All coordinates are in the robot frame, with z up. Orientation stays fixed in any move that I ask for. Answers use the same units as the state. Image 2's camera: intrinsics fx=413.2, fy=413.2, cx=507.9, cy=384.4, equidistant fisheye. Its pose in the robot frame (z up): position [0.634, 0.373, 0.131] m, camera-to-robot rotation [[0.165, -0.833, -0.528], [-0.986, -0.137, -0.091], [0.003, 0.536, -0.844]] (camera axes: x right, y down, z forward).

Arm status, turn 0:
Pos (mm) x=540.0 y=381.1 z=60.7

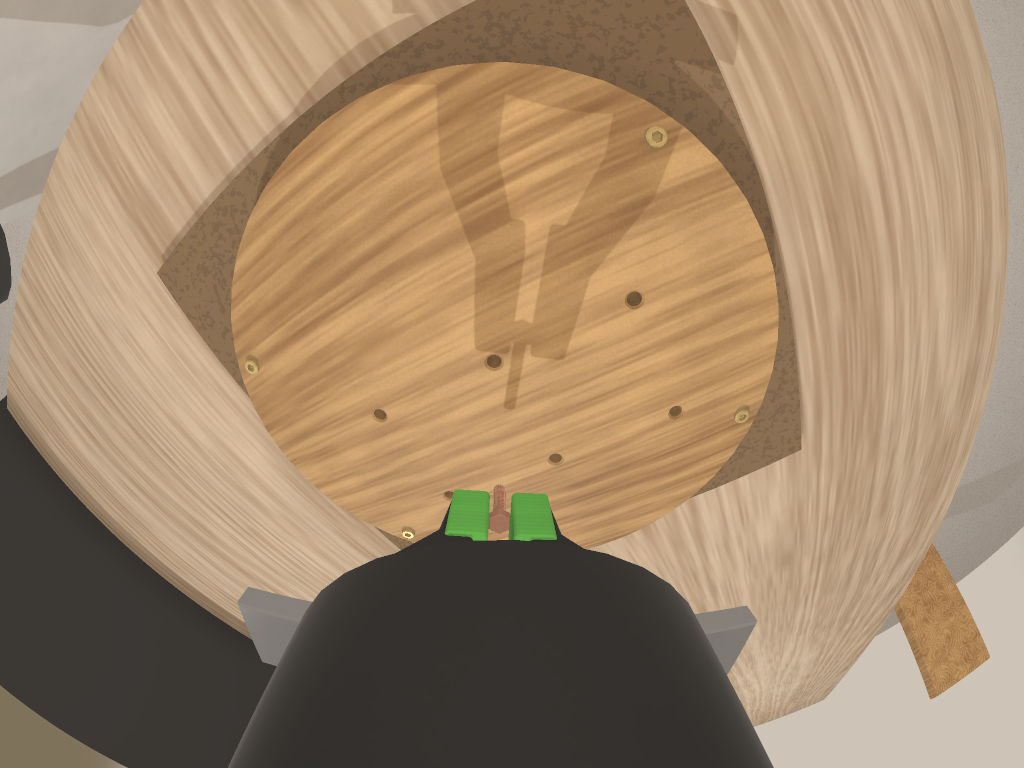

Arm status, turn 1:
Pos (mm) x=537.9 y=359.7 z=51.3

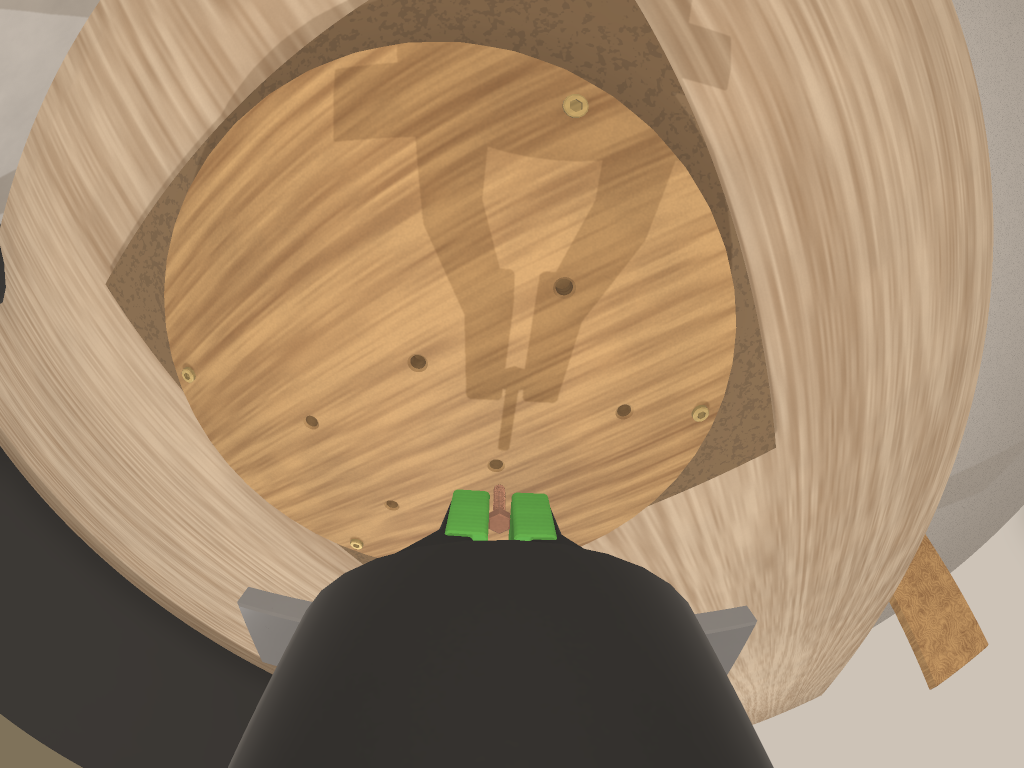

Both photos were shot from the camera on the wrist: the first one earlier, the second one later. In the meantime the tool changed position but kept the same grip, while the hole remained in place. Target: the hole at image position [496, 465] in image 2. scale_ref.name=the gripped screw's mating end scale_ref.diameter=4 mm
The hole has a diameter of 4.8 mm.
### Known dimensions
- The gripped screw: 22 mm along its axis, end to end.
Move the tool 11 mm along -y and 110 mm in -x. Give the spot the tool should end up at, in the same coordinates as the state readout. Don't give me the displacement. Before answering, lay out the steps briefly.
Now at x=537.9 y=359.7 z=51.3
Move by x=-110.0 y=-11.0 z=0.0
x: 537.9 - 110.0 = 427.9
y: 359.7 - 11.0 = 348.7
z: 51.3 + 0.0 = 51.3
Final answer: x=427.9 y=348.7 z=51.3
